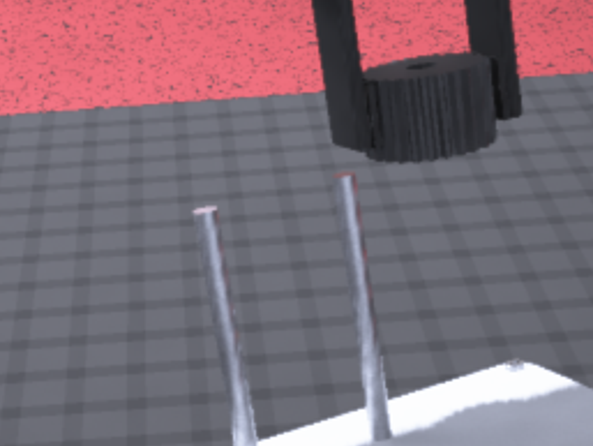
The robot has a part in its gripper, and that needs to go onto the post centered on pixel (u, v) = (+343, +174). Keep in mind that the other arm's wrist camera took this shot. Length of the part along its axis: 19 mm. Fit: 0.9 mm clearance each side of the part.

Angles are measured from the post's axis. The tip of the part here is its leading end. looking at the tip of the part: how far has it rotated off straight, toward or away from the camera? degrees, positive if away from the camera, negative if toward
+2°
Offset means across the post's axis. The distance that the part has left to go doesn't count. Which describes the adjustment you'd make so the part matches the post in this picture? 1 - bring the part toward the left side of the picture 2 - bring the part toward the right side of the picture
1
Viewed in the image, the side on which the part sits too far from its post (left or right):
Right
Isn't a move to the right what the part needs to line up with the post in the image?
No
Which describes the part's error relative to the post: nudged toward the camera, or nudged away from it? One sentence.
It's nudged away from the camera.
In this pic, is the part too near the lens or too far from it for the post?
Too far
